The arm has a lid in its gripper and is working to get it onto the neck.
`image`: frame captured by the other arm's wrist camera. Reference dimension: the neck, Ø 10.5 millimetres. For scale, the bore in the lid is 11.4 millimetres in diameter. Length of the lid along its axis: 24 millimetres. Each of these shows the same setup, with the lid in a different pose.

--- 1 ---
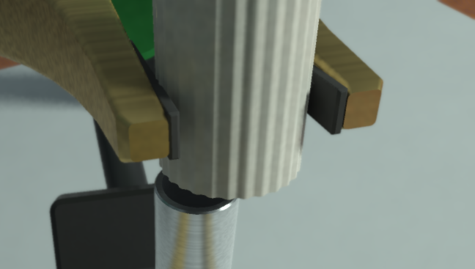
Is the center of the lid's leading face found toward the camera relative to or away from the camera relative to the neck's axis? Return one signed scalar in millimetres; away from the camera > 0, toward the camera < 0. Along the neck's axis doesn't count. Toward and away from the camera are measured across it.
1
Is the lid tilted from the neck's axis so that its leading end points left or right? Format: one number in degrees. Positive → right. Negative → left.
2
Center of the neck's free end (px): (197, 183)
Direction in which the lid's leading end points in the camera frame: [0.03, 0.84, 0.54]

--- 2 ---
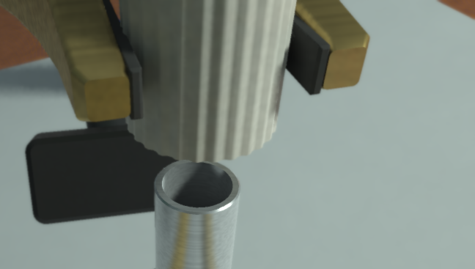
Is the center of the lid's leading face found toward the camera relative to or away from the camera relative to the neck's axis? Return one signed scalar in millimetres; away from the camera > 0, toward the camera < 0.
0
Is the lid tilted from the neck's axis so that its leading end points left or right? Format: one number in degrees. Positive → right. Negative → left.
0
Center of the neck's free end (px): (197, 183)
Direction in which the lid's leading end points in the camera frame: [0.00, 0.77, 0.63]

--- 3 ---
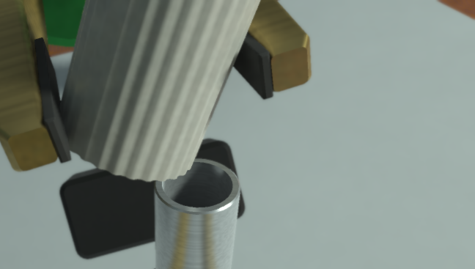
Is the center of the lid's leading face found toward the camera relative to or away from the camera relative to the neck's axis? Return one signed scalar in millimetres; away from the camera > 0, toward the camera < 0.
1
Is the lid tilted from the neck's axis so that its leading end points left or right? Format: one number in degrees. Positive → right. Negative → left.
-18
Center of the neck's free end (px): (197, 183)
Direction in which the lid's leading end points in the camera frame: [-0.31, 0.81, 0.49]

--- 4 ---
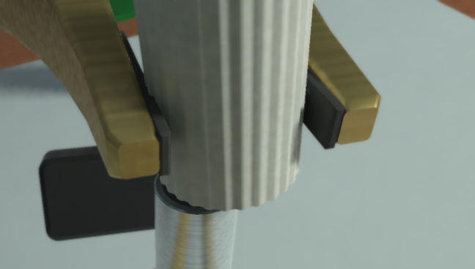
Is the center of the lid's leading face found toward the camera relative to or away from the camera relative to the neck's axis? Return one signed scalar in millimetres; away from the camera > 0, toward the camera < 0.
0
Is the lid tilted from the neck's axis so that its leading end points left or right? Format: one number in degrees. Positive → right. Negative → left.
5
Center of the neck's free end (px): (197, 183)
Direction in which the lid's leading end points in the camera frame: [0.10, 0.76, 0.65]

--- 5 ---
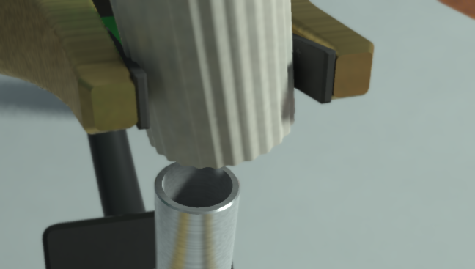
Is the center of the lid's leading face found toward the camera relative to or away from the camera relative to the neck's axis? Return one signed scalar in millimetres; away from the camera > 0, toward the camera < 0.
1
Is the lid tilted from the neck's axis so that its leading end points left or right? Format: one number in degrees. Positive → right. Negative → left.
11
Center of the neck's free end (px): (197, 183)
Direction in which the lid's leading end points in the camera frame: [0.19, 0.73, 0.66]

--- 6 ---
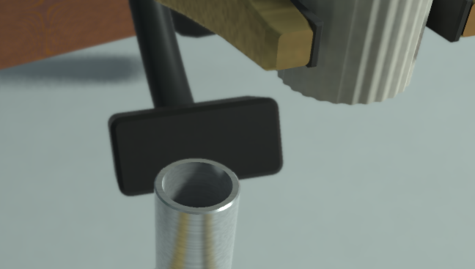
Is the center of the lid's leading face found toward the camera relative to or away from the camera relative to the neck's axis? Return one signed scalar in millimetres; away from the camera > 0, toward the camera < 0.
16
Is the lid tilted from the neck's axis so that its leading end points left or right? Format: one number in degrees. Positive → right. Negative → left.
3
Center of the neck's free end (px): (197, 183)
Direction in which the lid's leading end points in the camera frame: [0.05, 0.76, 0.64]

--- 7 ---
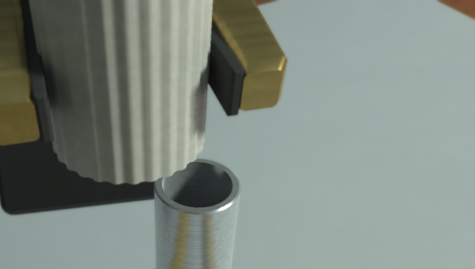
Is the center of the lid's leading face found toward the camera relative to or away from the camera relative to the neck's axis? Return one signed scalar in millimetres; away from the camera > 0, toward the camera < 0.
-2
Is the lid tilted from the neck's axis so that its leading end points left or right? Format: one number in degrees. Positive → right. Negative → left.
0
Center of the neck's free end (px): (197, 183)
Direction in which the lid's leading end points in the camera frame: [0.00, 0.77, 0.63]

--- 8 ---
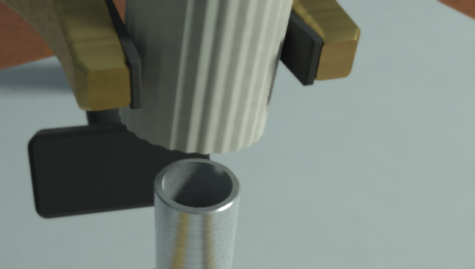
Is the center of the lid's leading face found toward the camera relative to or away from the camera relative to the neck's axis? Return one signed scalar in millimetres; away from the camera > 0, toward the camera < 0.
2
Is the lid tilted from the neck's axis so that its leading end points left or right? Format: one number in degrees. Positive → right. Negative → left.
-5
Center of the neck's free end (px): (197, 183)
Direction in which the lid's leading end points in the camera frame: [-0.10, 0.84, 0.53]
